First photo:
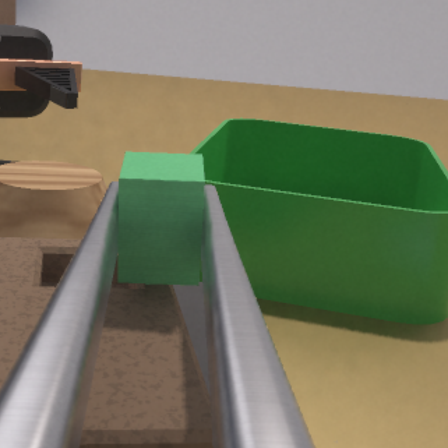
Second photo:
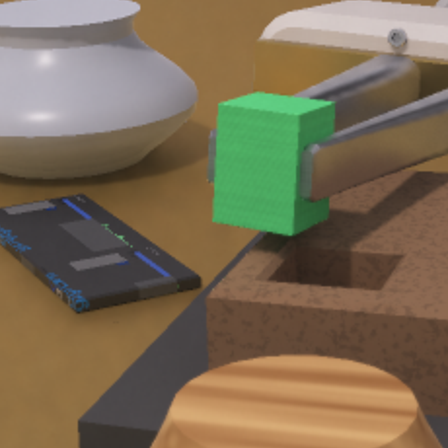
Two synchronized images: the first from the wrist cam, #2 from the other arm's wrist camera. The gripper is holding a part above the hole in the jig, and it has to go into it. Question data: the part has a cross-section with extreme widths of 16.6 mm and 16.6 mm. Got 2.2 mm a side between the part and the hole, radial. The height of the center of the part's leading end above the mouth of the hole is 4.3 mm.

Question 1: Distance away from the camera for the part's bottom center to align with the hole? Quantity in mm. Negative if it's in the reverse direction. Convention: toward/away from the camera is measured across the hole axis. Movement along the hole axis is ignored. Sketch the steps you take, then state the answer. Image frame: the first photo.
The first photo: bottom at (159,265), hole at (88,266)
The second photo: bottom at (271,220), hole at (334,263)
Let g be the gap along the axis, d the offset away from the first photo's camera, and s the offset to the right in the first photo
s ≈ 15.6 mm
In the first photo it looks 0.8 mm out along the axis: 0.92 g + 0.38 d - 0.02 s = 0.8
In the second photo it looks 8.3 mm out along the axis: 0.94 g - 0.32 d + 0.12 s = 8.3
Solving: g = 4.3 mm, d = -7.5 mm
Final answer: +7.5

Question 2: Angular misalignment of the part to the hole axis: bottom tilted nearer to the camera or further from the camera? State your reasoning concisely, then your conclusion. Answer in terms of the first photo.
If it were straight, the part would be seen about 68° from end-on
It's seen about 62° from end-on
Its back end leans 68 - 62 = 6° nearer to the camera, so its bottom points further from the camera
Final answer: Further

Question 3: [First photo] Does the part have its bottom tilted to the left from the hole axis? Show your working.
Bottom at (159,265)
20 mm back along its center line: (162,178)
If it were straight, that would be at (166,175)
The difference has a component of 4.6 px to the left
At about 4.84 px/mm, that's 4.6 / 4.84 = 1.0 mm
Its back end leans asin(1.0 / 20) = 3° that way, so its bottom points to the right
Final answer: No

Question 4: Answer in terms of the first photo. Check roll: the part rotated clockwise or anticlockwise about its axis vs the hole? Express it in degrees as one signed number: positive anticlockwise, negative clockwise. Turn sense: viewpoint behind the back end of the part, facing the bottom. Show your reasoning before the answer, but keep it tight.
Across its bottom, its midline runs from (121,263) to (198,267)
Matched to the hole, that would run from (120,266) to (197,264)
So it's rolled about 8° clockwise
Final answer: -8
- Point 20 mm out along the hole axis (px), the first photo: (92,180)
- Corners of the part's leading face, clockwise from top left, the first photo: (124,246), (197,249), (198,286), (117,282)
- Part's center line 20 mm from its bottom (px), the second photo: (276,117)
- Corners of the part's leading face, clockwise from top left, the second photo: (212,222), (251,205), (328,218), (292,236)
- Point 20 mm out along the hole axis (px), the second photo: (333,158)
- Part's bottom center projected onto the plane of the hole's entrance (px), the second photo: (271,241)
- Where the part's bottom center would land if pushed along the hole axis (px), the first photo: (158,283)

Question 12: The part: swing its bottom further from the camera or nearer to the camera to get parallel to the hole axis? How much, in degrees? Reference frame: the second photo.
Further, 4°

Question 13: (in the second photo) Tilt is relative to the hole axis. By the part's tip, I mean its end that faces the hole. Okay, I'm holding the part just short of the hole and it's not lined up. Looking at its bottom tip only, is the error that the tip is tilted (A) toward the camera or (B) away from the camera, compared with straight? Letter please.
A
